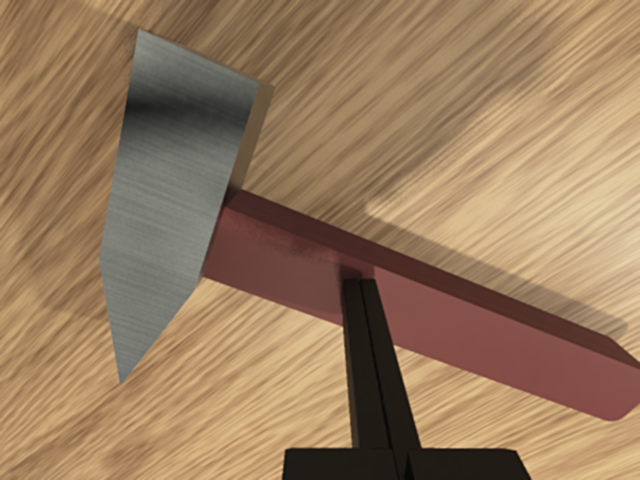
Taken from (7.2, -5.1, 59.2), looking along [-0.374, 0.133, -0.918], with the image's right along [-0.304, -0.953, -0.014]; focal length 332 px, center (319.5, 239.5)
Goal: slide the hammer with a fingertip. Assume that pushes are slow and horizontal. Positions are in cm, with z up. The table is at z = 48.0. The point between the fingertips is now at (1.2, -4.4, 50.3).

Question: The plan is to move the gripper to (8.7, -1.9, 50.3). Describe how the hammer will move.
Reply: It slides, and turns counterclockwise by about 25° (seen from above).

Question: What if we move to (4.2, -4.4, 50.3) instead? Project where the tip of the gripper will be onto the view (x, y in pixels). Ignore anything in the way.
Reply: (331, 215)

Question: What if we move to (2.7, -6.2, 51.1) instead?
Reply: (411, 255)
